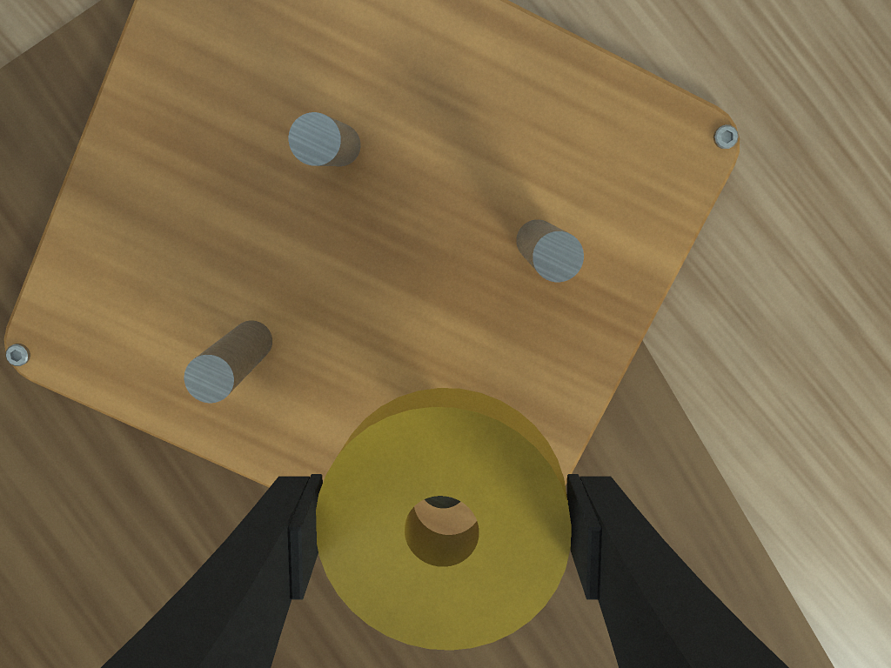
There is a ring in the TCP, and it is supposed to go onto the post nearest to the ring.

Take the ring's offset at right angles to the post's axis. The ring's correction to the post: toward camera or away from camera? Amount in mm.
Toward camera, 2.8 mm.

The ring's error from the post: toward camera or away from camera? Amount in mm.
Away from camera, 2.8 mm.

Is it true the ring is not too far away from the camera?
No

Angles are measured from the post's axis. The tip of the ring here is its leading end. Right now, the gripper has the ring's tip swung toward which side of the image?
Right

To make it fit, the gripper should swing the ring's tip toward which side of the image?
Left

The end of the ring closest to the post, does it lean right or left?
It leans right.

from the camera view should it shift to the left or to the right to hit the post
to the left
